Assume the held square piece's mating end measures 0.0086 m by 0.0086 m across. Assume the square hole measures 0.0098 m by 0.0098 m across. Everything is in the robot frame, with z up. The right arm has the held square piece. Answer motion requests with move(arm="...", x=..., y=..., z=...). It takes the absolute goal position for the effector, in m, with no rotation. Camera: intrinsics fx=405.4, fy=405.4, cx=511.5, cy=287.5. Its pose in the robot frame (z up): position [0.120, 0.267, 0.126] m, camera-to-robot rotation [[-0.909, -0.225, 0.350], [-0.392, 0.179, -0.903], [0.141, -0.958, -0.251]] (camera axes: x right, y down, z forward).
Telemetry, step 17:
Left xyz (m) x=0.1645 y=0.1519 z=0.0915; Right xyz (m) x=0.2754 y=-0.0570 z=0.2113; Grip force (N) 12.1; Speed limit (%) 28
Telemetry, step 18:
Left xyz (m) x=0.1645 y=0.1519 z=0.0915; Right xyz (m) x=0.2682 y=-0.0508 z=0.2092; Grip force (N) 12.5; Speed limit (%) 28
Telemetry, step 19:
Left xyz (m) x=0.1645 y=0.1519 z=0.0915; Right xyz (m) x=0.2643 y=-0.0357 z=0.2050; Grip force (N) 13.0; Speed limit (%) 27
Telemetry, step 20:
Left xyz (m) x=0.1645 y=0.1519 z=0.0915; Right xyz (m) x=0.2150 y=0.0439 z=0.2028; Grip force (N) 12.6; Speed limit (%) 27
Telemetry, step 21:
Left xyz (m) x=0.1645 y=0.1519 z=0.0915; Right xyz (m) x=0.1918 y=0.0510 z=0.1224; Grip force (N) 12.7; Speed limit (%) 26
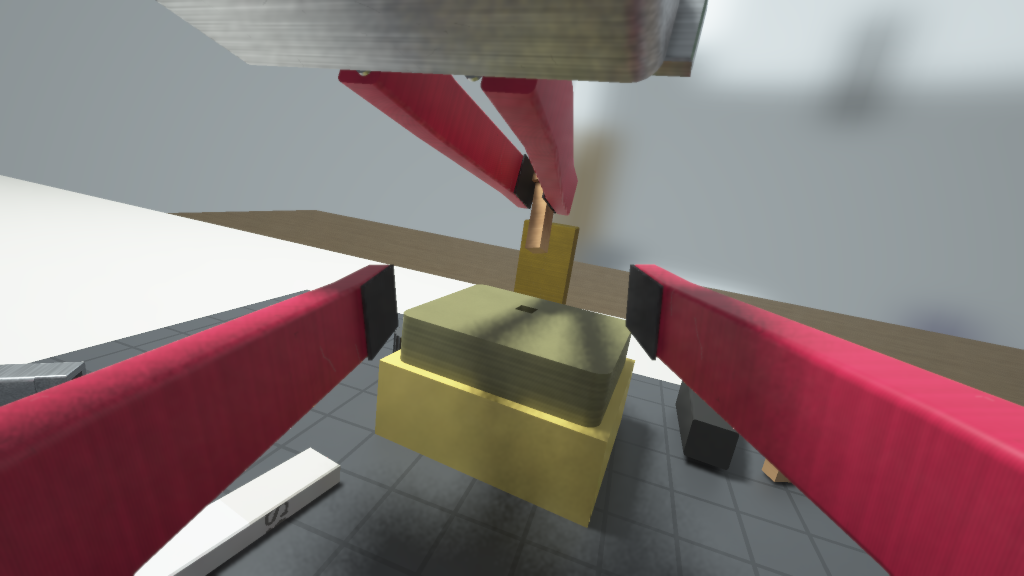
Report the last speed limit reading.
26%
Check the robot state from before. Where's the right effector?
x=0.1918 y=0.0510 z=0.1224
